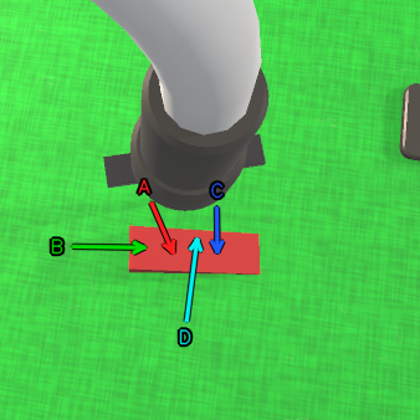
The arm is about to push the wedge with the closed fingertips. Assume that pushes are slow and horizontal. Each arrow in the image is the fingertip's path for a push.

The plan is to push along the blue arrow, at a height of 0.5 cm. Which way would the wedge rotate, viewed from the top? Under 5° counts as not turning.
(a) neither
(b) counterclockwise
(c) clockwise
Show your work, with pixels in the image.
The push goes from (216, 207) to (217, 251).
In the image, it goes mostly down.
The center of mass is at (177, 251).
The push's line passes right of the center of mass.
Pushing down, right of the center of mass, turns it clockwise.
Answer: c
